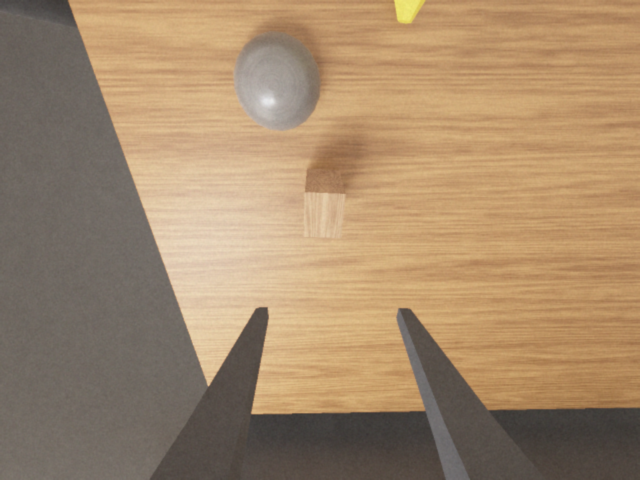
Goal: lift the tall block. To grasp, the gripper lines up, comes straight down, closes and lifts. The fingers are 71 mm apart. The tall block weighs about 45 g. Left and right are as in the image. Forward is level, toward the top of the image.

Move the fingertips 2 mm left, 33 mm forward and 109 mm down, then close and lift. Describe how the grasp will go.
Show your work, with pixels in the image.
Open fingertips: [282, 186] and [367, 188]
Their height above the table: 39 mm
Way in: clear.
The fingers overlap it by 24 mm from their tips.
Width at the pads: 30 mm
Once gripped, the pads press on it head-on.
Weight: about 45 g
Center of mass: [322, 200], 17 mm horizontally from the middle of where it's gripped
The pads can hold that.
Answer: It's held firmly, and lifts cleanly.

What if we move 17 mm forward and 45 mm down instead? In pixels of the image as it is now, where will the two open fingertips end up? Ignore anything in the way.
[276, 242] and [383, 244]

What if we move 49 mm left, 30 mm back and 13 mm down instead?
[199, 331] and [310, 331]
